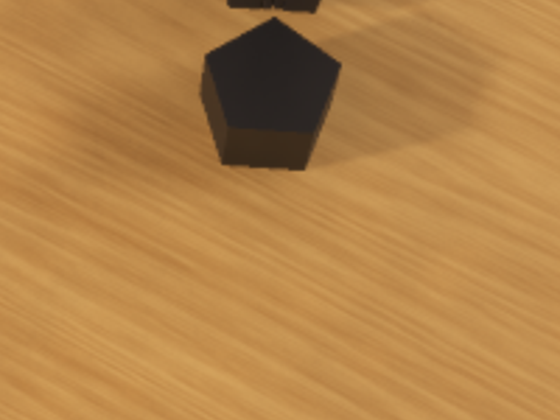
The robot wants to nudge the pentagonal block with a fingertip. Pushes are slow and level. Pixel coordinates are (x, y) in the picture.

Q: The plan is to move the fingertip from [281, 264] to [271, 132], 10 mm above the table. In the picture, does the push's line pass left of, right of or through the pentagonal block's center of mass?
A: Through it

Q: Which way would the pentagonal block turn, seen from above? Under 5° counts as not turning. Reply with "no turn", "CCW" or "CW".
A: no turn
